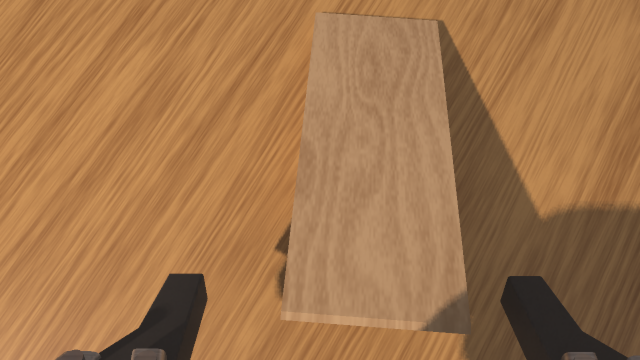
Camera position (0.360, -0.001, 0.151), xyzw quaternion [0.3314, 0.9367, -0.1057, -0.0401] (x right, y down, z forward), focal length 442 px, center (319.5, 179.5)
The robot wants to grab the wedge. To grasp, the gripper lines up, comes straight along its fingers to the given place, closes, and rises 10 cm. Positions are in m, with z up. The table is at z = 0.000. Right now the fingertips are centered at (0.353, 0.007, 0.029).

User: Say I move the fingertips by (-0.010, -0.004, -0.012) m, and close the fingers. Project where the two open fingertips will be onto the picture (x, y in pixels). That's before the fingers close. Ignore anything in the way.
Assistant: (234, 256) and (502, 258)

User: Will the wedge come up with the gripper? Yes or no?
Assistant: Yes

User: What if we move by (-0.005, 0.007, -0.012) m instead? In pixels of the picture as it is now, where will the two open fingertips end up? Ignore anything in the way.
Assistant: (243, 295) and (517, 297)

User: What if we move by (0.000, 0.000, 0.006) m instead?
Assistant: (200, 287) and (512, 289)
